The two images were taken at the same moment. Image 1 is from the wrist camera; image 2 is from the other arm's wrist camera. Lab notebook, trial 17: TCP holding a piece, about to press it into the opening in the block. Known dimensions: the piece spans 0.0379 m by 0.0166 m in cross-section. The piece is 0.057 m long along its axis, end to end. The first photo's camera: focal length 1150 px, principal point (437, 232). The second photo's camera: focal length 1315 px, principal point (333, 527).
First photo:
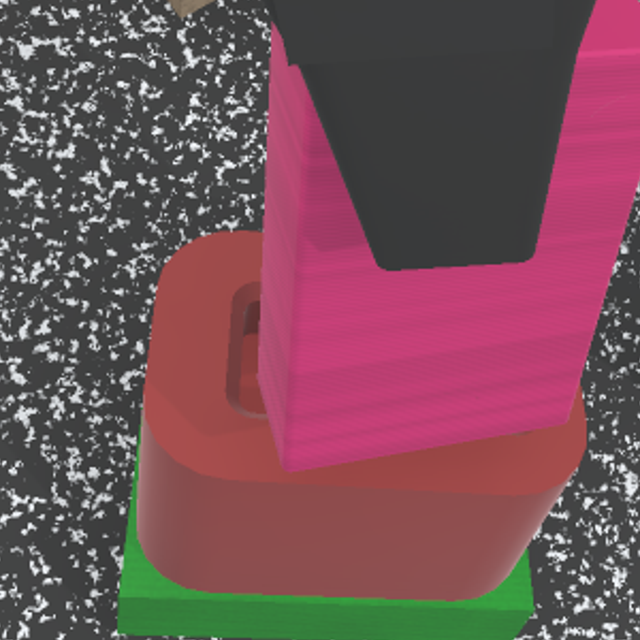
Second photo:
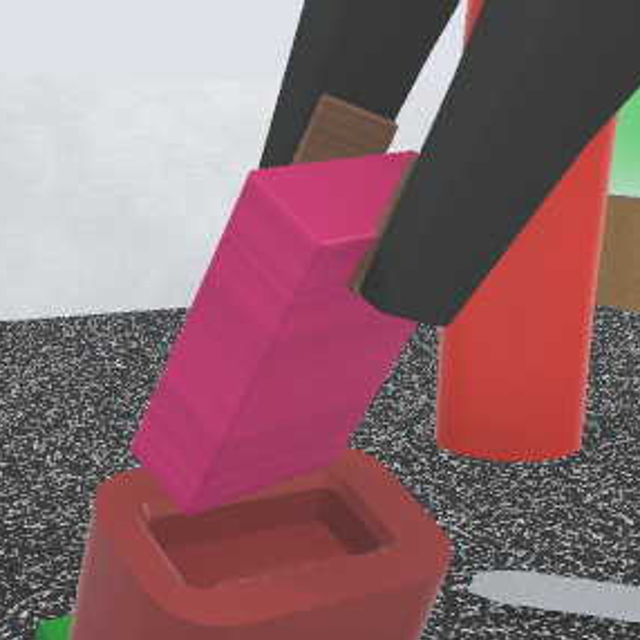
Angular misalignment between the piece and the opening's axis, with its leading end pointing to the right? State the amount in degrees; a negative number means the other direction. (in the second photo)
-10
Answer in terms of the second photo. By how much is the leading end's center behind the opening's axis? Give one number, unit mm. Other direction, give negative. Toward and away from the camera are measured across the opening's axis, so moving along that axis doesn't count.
+7.8
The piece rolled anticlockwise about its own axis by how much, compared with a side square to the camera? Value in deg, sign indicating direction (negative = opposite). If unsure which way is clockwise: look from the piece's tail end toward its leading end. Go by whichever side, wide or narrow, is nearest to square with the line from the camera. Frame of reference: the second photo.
-32
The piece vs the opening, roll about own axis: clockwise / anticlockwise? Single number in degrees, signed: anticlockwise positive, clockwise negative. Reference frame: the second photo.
+13
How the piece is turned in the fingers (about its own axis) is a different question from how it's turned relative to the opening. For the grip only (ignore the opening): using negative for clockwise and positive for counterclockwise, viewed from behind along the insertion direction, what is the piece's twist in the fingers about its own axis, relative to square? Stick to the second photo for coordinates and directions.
14°
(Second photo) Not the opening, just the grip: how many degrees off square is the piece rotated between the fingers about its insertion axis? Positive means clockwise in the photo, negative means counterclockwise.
-14°
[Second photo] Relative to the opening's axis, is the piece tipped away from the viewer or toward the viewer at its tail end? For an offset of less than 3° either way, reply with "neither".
Toward
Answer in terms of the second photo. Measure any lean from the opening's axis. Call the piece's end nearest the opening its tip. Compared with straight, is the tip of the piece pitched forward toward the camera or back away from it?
The tip is pitched back away from the camera.
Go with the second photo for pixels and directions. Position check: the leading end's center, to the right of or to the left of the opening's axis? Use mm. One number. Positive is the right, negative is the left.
-8.5
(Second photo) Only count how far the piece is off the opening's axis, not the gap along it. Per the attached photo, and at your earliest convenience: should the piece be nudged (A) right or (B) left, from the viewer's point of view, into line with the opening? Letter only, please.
A
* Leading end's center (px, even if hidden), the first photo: (413, 400)
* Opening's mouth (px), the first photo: (386, 356)
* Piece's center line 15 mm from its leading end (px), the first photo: (426, 317)
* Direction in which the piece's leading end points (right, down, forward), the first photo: [-0.13, 0.77, 0.63]
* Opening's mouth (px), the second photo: (268, 526)
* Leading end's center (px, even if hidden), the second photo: (237, 456)
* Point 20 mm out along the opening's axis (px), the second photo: (295, 433)
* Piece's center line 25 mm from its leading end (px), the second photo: (291, 350)
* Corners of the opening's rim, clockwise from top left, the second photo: (142, 511), (334, 477), (388, 540), (193, 582)
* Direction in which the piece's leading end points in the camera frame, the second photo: [-0.40, 0.65, 0.64]
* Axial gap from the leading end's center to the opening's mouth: 7.1 mm
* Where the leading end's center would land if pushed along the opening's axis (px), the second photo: (228, 487)
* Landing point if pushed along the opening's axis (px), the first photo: (402, 428)
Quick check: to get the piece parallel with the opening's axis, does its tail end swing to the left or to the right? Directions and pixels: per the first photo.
Right
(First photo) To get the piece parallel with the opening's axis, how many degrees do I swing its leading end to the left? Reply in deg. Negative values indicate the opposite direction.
+8
